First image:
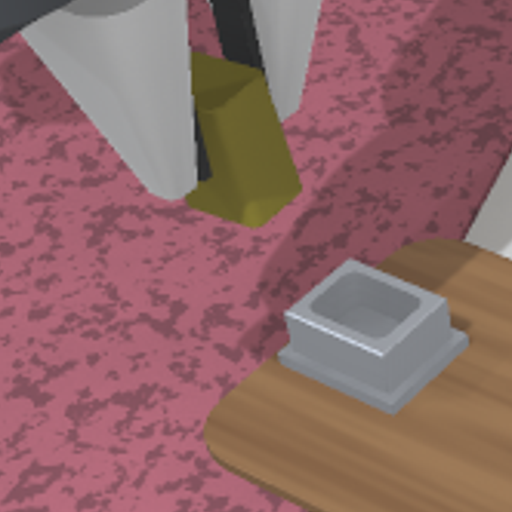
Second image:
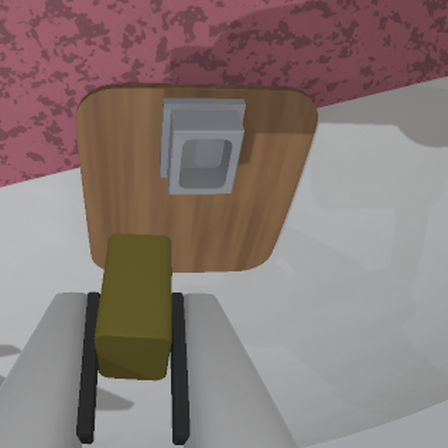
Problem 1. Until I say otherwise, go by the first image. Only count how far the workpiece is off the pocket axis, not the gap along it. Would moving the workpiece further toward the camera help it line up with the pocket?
No
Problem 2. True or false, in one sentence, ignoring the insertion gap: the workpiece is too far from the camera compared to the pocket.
False, it is not too far from the camera.
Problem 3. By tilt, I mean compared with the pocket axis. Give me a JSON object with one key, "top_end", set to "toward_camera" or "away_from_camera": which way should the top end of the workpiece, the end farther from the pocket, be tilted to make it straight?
{"top_end": "toward_camera"}
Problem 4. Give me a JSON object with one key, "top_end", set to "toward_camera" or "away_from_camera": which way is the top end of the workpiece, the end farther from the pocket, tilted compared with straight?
{"top_end": "away_from_camera"}
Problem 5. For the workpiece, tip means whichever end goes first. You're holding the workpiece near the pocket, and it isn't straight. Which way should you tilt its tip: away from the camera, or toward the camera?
away
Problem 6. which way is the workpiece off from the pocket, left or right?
left
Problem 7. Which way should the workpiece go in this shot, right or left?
It should go right.
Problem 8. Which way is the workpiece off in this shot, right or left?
It's off to the left.
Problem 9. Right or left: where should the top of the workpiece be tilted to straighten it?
right
